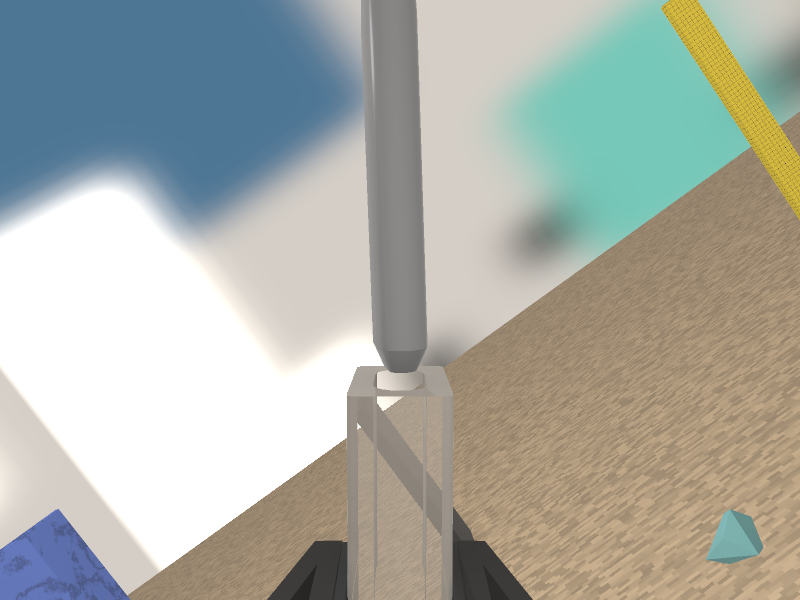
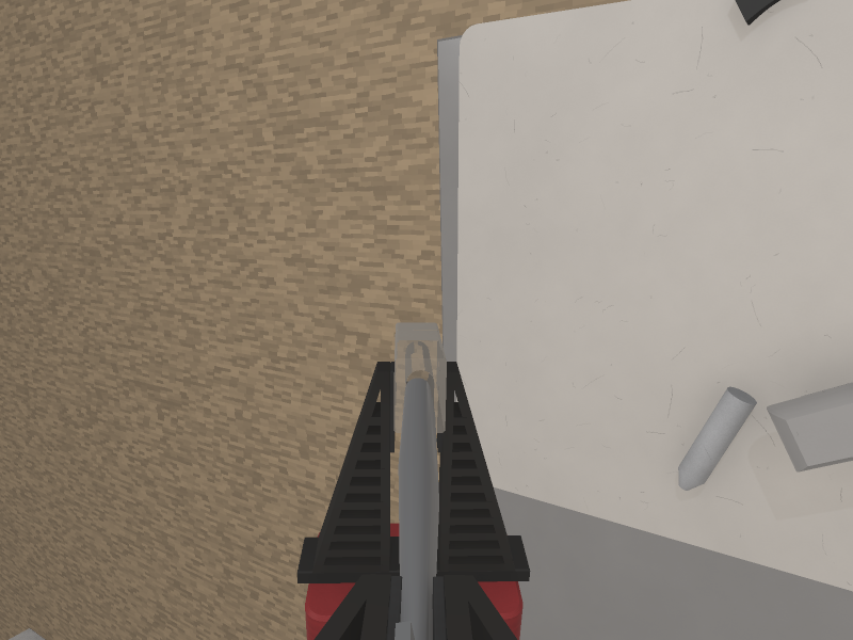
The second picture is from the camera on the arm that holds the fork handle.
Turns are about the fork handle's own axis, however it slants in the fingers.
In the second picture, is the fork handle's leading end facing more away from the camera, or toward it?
Away
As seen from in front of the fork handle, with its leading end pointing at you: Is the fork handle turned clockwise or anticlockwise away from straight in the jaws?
Clockwise
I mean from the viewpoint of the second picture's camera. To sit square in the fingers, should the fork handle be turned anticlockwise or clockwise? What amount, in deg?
11° clockwise
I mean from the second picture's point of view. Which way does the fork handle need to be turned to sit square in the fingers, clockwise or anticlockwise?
Clockwise
